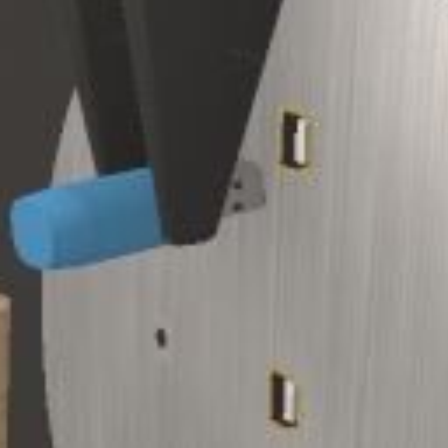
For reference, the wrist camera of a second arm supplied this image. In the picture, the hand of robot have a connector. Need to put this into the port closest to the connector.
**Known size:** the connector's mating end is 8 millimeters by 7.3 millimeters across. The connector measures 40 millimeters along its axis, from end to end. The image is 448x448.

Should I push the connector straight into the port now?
Not yet. Tilt the connector's tail end 6° up in the image and 4° away from the camera, pivoting on its tip. Move the connector 6 mm up in the image and 12 mm towards the camera. Then slide it straight in.
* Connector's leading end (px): (251, 184)
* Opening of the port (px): (296, 141)
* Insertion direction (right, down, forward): [0.82, -0.12, 0.56]
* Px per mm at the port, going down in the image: 6.6
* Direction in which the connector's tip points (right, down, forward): [0.76, -0.23, 0.61]
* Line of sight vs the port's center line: 55°

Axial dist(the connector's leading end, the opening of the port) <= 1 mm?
Yes
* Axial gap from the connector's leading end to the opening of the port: 1 mm
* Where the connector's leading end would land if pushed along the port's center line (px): (255, 184)
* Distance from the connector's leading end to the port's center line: 14 mm
